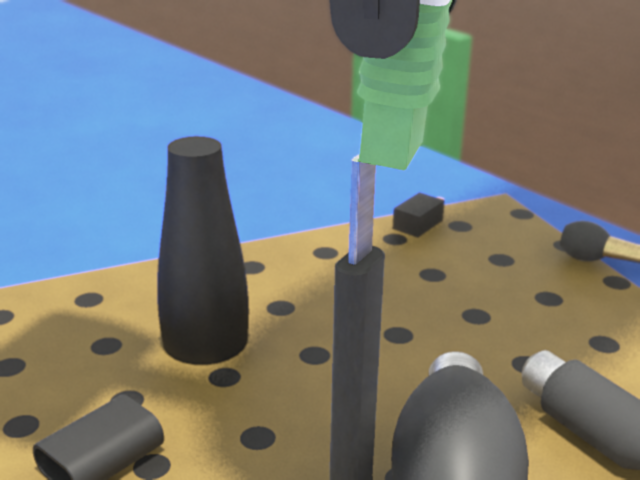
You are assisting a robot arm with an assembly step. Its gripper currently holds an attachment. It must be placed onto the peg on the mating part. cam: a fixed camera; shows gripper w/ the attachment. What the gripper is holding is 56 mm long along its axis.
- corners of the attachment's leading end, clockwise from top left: [378, 132], [423, 141], [405, 172], [357, 162]

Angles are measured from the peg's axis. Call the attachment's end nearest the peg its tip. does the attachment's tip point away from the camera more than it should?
yes

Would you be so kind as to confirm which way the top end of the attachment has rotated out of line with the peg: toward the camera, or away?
Toward
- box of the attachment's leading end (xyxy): [357, 132, 423, 172]

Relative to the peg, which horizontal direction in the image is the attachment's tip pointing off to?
Left

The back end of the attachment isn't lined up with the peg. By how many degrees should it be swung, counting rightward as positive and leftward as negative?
-3°

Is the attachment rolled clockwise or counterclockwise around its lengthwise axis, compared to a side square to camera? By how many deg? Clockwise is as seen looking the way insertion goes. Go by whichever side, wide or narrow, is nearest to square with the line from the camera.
clockwise, 11 deg
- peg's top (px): [364, 152]
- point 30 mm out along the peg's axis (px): [369, 29]
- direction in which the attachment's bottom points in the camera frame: [-0.07, 0.86, 0.50]
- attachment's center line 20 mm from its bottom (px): [401, 69]
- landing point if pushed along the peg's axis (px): [390, 162]

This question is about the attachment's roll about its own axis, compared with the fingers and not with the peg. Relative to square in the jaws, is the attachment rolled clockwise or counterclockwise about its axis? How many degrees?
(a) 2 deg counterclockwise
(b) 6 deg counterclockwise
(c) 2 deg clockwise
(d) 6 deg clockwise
b

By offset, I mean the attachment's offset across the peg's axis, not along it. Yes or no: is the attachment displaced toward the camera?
Yes

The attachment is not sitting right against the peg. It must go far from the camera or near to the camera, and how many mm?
Far from the camera, by 5.6 mm.
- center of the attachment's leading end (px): [391, 151]

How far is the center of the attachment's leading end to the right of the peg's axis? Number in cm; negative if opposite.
0.64

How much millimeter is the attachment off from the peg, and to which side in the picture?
6.4 mm to the right

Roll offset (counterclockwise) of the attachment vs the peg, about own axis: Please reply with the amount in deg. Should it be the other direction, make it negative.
13

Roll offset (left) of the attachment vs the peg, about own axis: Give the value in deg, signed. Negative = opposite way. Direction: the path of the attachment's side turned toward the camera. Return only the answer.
-13
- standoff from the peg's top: 0.29 cm
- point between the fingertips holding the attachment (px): [397, 41]
